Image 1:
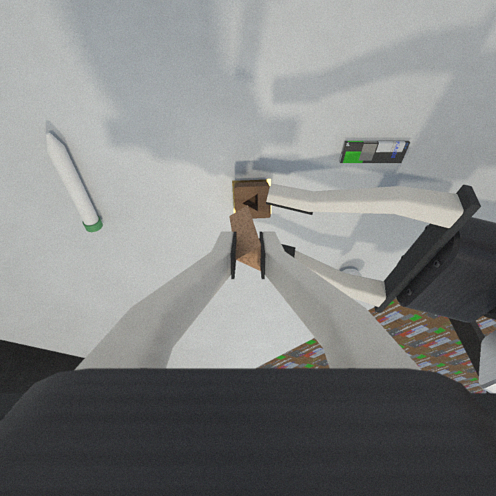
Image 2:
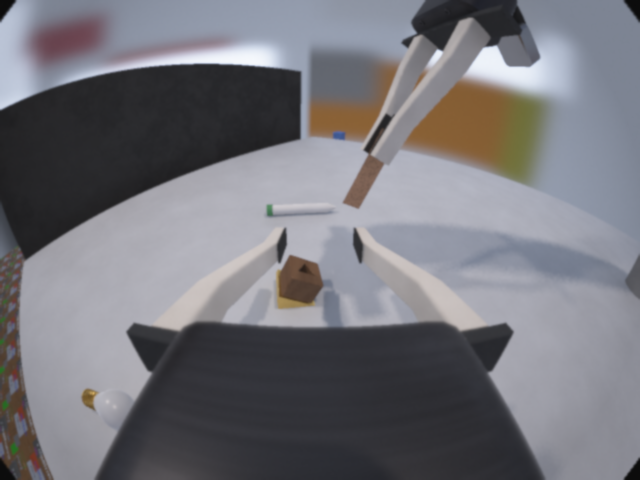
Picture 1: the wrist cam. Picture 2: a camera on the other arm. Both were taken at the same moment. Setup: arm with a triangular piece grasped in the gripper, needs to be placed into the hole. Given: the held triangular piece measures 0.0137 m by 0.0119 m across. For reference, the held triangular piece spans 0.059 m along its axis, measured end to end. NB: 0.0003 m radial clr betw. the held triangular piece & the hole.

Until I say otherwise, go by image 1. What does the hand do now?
Tilt the triangular piece's back end 5° to the left and 5° toward the top of the picture, pivoting on its leading end. Turn it 2° anticlockwise, as seen from its back end. Shift the triangular piece 9.3 mm to the right and 6.2 mm toward the bottom of the picture. Then slide it straight in.
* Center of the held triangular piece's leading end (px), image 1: (241, 215)
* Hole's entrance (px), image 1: (252, 202)
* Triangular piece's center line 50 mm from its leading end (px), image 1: (250, 250)
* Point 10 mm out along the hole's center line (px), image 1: (253, 205)
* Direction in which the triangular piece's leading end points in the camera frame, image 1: [-0.10, -0.44, 0.89]
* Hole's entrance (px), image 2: (306, 269)
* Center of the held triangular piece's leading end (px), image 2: (349, 203)
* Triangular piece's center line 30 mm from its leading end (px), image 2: (368, 168)
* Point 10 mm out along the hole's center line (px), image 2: (311, 260)
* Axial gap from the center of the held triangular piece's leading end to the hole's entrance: 60.6 mm
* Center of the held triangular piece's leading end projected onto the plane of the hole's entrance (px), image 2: (311, 265)
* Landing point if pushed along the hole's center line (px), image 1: (241, 195)
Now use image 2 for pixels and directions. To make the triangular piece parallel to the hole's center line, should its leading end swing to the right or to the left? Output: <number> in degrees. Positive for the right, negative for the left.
-2
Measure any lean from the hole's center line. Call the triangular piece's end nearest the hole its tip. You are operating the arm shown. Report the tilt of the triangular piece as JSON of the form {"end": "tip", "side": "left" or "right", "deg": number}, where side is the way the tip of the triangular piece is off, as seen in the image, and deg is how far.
{"end": "tip", "side": "right", "deg": 2}
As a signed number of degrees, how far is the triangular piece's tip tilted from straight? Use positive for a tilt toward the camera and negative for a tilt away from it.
-6°
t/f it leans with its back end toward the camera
true
